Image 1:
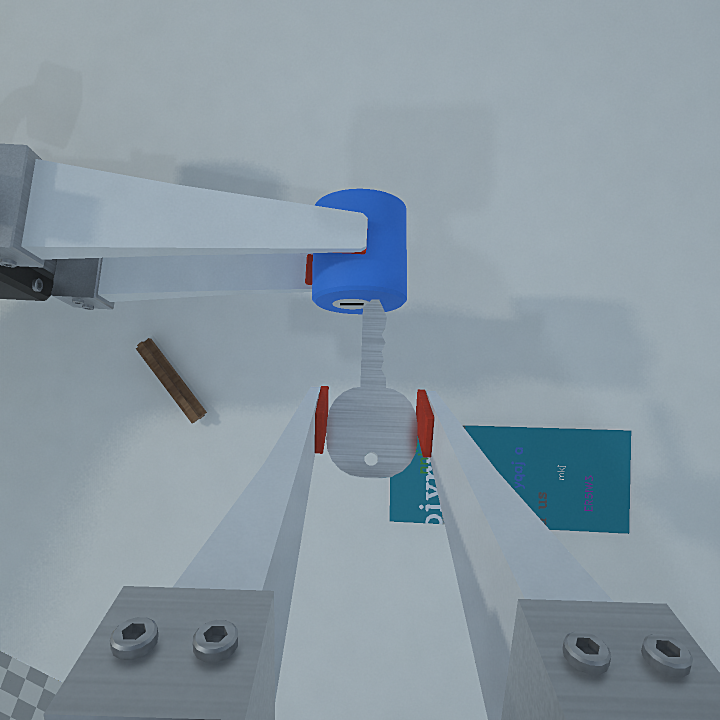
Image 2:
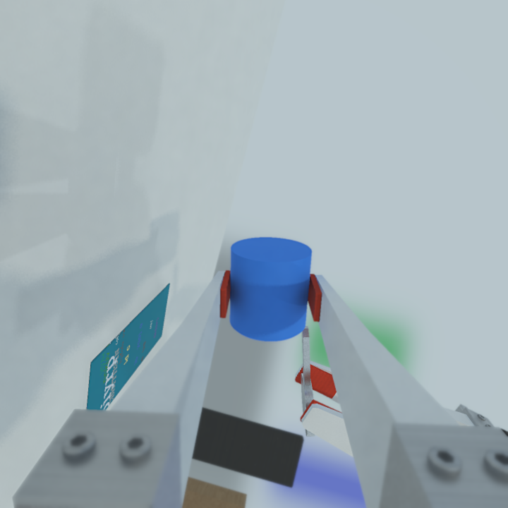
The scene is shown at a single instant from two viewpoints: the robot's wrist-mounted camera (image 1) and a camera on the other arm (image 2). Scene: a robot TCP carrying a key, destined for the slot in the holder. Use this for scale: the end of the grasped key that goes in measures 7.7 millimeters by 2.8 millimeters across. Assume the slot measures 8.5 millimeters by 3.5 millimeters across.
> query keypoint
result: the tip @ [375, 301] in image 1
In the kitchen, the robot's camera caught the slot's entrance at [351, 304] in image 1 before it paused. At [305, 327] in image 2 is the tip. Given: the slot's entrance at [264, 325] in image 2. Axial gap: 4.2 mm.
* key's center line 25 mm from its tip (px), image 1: [373, 377]
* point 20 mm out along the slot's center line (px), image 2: [262, 364]
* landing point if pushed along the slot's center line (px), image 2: [305, 319]
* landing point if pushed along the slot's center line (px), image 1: [375, 288]
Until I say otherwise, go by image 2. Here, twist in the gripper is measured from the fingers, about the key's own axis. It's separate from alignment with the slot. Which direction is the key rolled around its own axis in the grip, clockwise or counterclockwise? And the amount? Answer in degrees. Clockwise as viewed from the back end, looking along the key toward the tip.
0 deg
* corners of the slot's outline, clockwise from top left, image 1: [339, 302], [363, 302], [363, 305], [339, 305]
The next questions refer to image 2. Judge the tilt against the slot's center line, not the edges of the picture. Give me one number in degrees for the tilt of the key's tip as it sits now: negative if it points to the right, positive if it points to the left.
+6°
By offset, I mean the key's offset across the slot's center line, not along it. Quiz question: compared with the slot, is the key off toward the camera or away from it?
Away from it
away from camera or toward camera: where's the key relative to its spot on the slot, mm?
away from camera, 9 mm
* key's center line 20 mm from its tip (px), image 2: [306, 365]
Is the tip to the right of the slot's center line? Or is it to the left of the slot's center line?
right
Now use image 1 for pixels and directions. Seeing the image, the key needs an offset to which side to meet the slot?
The left
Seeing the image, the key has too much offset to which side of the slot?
The right
